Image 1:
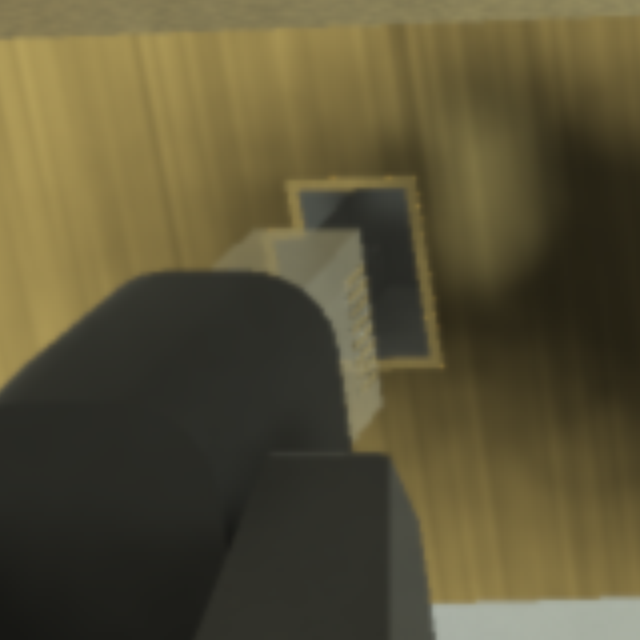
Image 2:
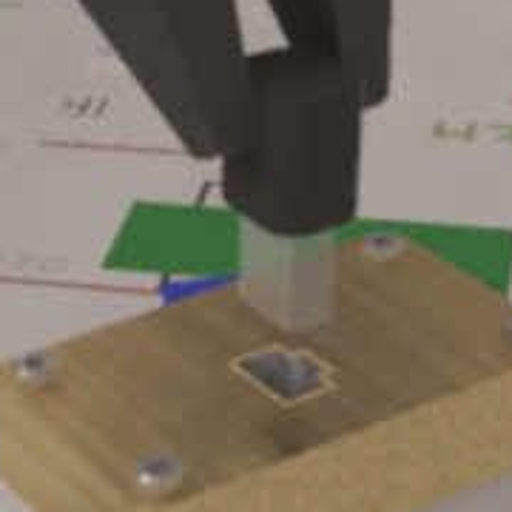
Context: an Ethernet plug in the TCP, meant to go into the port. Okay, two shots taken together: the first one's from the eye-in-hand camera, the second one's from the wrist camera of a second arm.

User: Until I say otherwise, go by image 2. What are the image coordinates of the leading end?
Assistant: [284, 310]
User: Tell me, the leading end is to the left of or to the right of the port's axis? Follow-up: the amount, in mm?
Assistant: Right, 0.3 mm
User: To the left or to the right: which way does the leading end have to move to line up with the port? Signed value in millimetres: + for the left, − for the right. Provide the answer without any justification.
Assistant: +0.3
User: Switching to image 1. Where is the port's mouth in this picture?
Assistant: [365, 275]
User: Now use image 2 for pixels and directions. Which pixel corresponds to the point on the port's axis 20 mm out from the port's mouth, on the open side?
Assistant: [283, 243]
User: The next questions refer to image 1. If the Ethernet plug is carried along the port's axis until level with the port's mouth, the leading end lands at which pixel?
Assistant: [368, 261]
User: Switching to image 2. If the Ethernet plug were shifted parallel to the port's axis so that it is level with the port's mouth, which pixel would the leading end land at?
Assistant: [283, 378]
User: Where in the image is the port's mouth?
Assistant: [281, 374]
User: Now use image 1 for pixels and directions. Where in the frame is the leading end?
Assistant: [319, 317]
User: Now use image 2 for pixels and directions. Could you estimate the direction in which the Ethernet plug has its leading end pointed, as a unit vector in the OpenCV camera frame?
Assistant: [0.05, 0.83, 0.56]
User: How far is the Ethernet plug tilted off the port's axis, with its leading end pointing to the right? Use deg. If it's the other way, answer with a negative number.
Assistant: -1
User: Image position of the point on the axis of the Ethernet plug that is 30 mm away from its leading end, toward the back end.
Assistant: [292, 98]
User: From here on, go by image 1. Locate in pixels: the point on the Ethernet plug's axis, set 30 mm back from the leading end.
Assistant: [124, 530]
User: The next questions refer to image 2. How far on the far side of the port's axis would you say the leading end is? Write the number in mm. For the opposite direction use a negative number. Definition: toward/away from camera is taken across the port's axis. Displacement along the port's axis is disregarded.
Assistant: -1.0
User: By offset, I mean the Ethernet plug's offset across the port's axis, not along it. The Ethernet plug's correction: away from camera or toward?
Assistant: Away from the camera.
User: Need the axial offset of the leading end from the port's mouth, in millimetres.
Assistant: 10.6 mm
